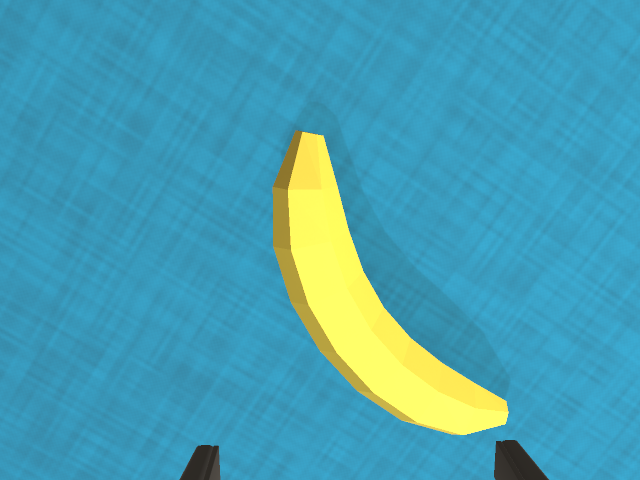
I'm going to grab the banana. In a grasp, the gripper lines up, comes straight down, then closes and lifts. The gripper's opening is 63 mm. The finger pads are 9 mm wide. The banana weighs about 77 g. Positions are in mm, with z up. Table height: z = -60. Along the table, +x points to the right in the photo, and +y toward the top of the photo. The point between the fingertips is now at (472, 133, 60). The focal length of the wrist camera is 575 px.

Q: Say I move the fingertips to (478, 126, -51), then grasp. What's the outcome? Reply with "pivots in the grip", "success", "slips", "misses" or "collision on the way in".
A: success

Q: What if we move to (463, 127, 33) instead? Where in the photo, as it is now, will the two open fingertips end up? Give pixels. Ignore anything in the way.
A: (203, 426) and (431, 422)

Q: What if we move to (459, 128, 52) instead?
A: (171, 462) and (430, 457)
